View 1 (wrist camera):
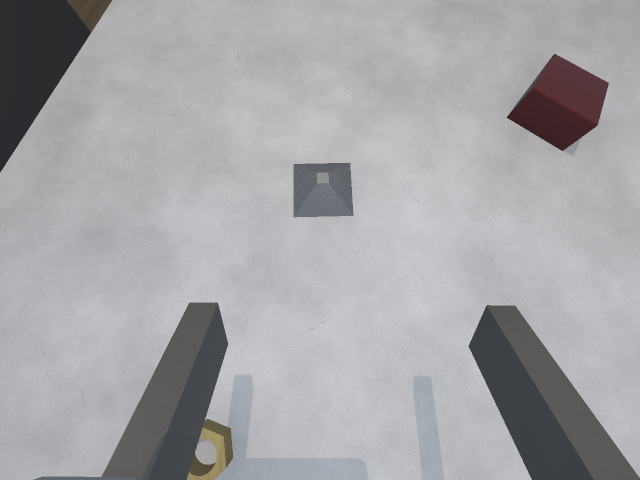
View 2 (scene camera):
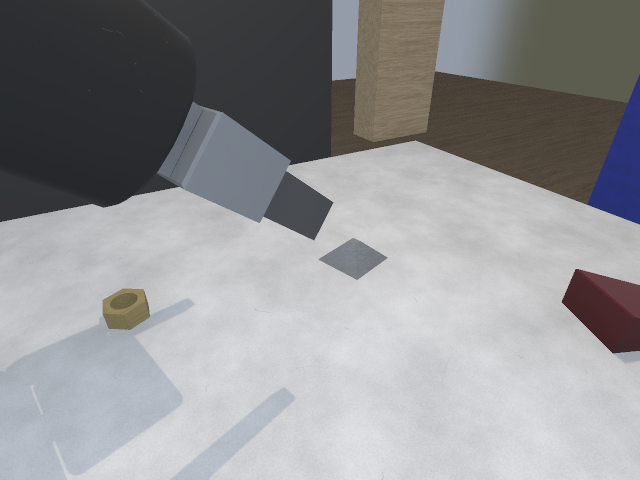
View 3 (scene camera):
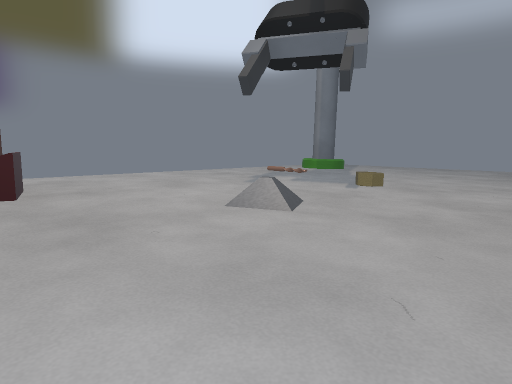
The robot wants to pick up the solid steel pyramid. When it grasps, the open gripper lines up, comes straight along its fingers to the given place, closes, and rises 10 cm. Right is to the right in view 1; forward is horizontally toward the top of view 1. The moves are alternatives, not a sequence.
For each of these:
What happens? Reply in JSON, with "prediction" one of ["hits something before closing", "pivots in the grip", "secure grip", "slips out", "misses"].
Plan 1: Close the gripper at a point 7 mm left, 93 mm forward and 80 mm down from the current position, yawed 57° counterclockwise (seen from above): {"prediction": "slips out"}
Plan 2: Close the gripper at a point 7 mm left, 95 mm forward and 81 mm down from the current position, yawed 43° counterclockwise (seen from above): {"prediction": "slips out"}
